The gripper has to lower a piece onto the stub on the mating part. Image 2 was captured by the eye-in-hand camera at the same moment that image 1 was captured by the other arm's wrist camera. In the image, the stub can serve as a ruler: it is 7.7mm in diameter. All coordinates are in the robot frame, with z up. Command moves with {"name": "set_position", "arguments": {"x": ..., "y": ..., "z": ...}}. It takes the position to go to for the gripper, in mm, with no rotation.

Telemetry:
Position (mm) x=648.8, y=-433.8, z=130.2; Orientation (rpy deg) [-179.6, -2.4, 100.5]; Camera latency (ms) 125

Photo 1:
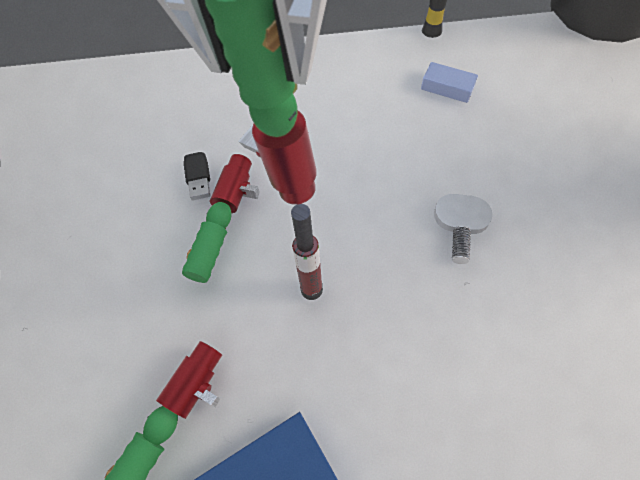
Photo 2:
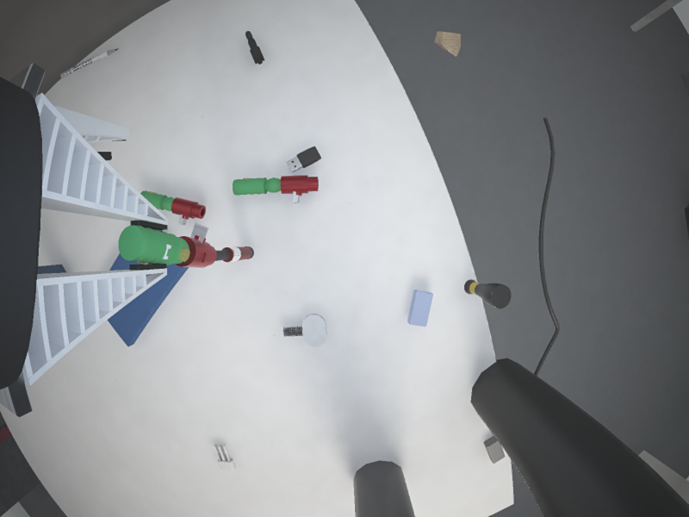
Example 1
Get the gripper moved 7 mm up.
{"name": "set_position", "arguments": {"x": 648.8, "y": -433.8, "z": 137.2}}
